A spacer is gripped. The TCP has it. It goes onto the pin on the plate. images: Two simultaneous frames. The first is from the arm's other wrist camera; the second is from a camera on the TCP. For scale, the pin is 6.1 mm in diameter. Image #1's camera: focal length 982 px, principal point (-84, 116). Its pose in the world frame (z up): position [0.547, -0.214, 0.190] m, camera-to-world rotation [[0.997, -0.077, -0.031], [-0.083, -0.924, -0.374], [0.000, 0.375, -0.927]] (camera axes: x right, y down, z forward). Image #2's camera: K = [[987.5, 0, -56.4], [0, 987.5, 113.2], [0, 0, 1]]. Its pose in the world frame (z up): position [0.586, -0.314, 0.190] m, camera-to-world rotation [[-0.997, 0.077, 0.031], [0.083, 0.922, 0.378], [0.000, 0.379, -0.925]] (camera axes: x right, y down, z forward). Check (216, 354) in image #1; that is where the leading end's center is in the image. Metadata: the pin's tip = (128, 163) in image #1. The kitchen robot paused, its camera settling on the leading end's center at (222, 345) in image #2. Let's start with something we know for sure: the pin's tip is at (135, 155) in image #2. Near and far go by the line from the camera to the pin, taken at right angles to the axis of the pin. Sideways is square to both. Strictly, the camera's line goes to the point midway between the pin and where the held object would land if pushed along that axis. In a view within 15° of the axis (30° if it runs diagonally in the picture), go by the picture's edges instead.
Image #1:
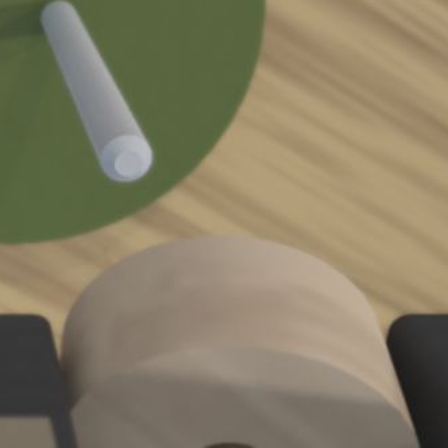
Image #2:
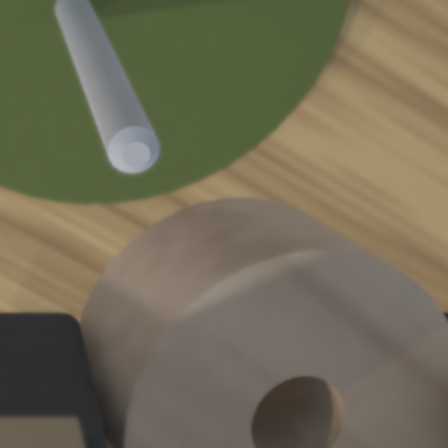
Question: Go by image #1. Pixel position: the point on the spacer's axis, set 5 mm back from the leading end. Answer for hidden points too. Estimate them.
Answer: (221, 401)

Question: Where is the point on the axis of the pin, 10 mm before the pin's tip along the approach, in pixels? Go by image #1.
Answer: (147, 202)

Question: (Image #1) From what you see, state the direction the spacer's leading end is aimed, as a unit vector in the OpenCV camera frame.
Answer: [0.17, -0.52, 0.84]

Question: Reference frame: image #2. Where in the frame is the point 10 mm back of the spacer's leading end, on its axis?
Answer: (283, 406)

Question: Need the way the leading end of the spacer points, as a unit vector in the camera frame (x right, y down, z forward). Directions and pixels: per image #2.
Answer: [-0.17, -0.22, 0.96]

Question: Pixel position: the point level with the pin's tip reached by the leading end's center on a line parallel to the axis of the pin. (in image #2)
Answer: (138, 153)

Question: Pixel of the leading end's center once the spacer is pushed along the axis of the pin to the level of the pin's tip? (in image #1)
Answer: (126, 164)

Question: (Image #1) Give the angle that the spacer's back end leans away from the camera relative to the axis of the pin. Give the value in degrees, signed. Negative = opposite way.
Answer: 4

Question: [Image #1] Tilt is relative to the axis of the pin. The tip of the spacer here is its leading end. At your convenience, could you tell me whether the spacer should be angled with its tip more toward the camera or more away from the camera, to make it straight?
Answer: Away

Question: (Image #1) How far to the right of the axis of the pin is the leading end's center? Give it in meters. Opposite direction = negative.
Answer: -0.0003
